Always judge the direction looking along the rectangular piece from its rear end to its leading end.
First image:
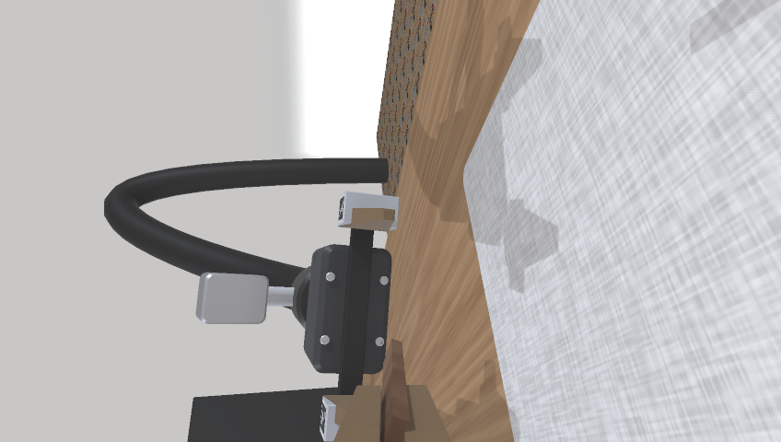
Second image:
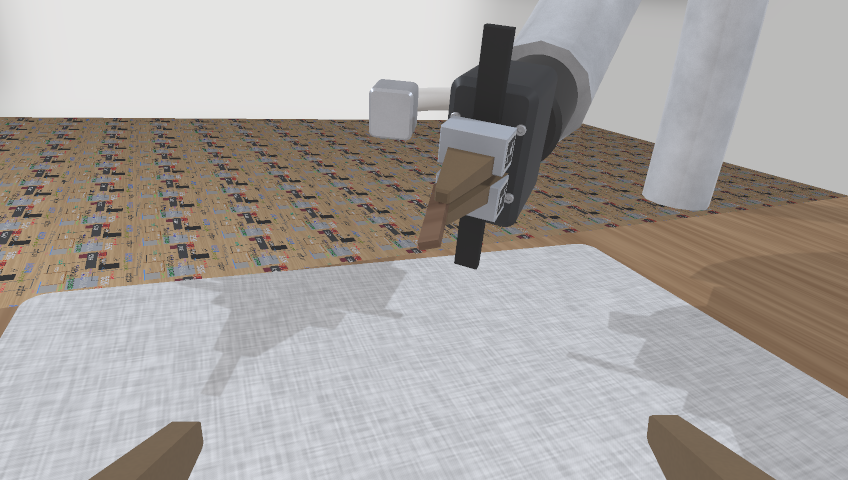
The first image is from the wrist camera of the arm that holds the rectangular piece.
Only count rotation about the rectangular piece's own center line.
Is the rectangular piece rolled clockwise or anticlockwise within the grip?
Clockwise
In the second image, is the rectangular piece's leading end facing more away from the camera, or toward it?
Toward
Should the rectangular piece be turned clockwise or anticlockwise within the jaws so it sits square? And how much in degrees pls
19° anticlockwise
